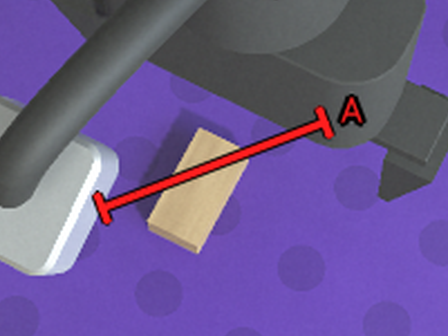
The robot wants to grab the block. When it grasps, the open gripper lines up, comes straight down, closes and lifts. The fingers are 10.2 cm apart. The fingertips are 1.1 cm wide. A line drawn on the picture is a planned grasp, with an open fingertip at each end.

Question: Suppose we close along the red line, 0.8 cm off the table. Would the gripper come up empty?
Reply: No
